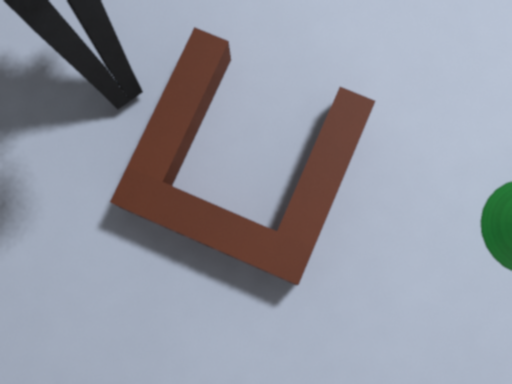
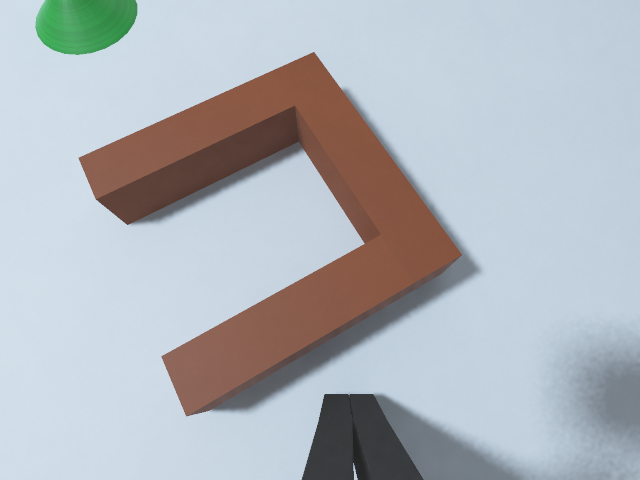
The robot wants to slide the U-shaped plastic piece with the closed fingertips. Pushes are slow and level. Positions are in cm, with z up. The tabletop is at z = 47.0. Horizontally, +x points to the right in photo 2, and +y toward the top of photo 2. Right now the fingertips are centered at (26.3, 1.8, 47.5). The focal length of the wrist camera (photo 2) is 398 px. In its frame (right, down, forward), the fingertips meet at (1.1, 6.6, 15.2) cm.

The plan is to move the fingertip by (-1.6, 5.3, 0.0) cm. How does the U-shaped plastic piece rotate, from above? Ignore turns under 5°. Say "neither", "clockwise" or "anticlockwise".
neither

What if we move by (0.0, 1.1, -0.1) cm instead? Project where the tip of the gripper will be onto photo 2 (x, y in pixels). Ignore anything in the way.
(348, 381)

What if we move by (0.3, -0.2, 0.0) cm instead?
(356, 418)

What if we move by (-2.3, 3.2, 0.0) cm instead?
(290, 328)
